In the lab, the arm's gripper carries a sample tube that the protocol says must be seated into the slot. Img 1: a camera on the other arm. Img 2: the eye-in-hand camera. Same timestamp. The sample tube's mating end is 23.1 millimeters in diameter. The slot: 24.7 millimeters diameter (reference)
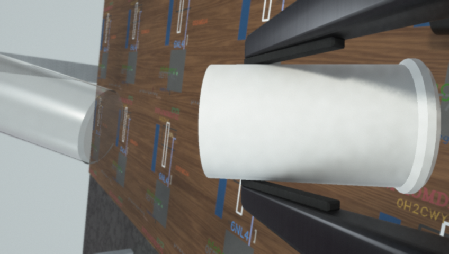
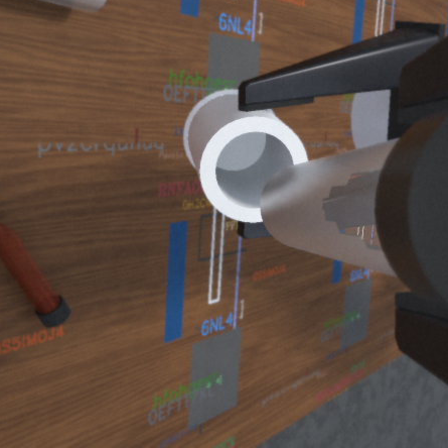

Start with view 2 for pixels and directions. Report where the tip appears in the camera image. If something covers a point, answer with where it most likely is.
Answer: (300, 206)
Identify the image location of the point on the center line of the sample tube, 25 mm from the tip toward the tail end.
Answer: (323, 206)
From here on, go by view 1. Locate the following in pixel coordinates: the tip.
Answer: (105, 128)
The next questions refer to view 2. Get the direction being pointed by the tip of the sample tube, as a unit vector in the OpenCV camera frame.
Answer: [-0.30, 0.00, 0.95]
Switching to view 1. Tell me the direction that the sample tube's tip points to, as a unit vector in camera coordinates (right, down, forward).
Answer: [0.94, 0.30, -0.16]
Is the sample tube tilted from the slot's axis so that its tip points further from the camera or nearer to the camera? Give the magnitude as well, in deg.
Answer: 0 degrees
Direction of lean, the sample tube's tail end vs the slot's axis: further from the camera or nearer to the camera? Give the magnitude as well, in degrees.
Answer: 0 degrees
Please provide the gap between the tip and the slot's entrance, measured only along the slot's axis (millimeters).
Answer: 30.8
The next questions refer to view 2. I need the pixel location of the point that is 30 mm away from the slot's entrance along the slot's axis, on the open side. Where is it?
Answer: (272, 196)
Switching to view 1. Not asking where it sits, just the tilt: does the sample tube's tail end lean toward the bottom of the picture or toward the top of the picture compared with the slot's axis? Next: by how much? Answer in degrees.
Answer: 16 degrees up
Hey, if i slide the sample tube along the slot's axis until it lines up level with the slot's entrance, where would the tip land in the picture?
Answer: (206, 131)
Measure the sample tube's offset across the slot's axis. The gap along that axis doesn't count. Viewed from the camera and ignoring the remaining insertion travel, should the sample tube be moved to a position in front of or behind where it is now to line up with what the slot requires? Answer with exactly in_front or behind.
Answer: behind
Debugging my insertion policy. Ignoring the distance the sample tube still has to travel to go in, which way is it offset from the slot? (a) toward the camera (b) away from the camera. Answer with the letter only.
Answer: a
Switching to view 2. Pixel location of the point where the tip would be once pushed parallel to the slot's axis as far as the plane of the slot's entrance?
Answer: (279, 179)
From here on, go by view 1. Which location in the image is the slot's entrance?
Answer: (211, 121)
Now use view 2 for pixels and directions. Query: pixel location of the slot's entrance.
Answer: (255, 170)
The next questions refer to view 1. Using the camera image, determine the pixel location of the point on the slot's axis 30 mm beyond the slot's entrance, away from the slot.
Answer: (119, 119)
